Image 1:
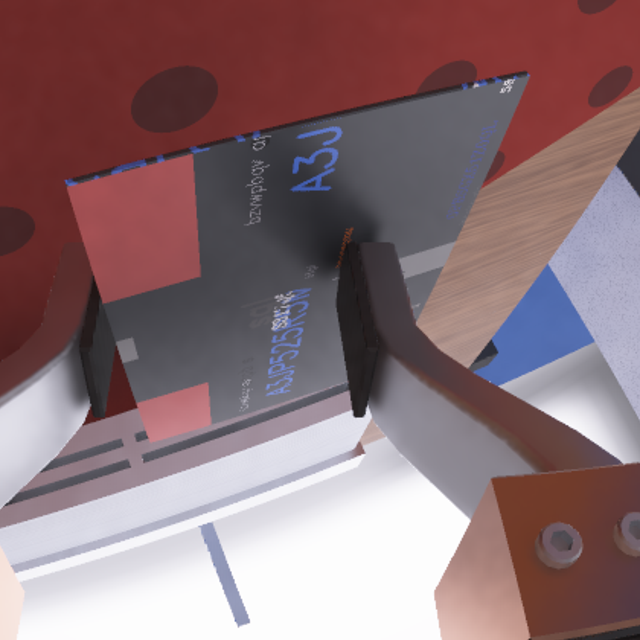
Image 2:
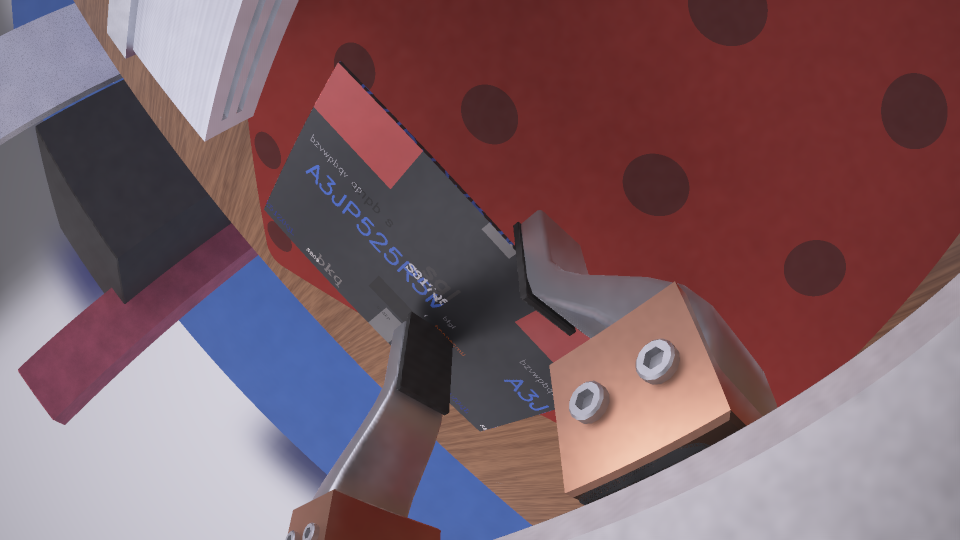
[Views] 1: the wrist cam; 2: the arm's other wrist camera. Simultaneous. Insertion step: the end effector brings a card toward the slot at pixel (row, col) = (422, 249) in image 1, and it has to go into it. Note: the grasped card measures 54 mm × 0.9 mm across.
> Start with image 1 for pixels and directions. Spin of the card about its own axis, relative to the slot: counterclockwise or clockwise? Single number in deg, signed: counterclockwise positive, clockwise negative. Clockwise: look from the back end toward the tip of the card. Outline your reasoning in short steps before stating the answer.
Across its tip, its midline runs from (156, 439) to (387, 365)
Matched to the slot, that would run from (157, 443) to (385, 361)
So it's rolled about 2° clockwise
Final answer: -2

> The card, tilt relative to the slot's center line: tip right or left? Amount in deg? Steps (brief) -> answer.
Tip at (275, 402)
50 mm back along its center line: (295, 285)
If it were straight, that would be at (295, 285)
The difference has a component of 0.0 px right
At about 6.89 px/mm, that's 0.0 / 6.89 = 0.0 mm
Its back end leans asin(0.0 / 50) = 0° that way
Final answer: 0°

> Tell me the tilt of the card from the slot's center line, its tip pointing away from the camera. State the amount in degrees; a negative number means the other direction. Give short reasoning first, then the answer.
If it were straight, the card would be seen about 20° from end-on
It's seen about 20° from end-on
Its back end leans 20 - 20 = 0°
Final answer: 0

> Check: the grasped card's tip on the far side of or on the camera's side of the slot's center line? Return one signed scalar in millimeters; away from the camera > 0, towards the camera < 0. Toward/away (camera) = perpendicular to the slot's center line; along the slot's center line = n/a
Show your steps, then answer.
Image 1: tip at (275, 402), slot at (249, 422)
Image 2: tip at (293, 146), slot at (245, 49)
Let g be the gap along the axis, d the offset away from image 1's camera, and s the offset to the right in image 1
s ≈ 5.3 mm
In image 1 it looks 4.4 mm out along the axis: 0.31 g + 0.95 d - 0.04 s = 4.4
In image 2 it looks 24.2 mm out along the axis: 0.86 g + 0.48 d + 0.19 s = 24.2
Solving: g = 29.7 mm, d = -4.8 mm
Final answer: -4.8

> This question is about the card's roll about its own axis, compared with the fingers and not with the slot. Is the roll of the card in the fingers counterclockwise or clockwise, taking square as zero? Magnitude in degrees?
18° counterclockwise
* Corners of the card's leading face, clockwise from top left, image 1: (155, 437), (386, 363), (388, 367), (156, 441)
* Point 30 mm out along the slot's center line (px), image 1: (252, 377)
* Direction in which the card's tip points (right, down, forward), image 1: [0.00, 0.53, 0.85]
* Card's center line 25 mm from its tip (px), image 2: (365, 225)
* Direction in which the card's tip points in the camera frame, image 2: [-0.68, -0.72, -0.14]
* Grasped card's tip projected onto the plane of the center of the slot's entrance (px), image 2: (221, 64)
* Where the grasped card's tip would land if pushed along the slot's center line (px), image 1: (268, 443)

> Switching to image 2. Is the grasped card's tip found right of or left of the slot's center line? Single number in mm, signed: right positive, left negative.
-6.8
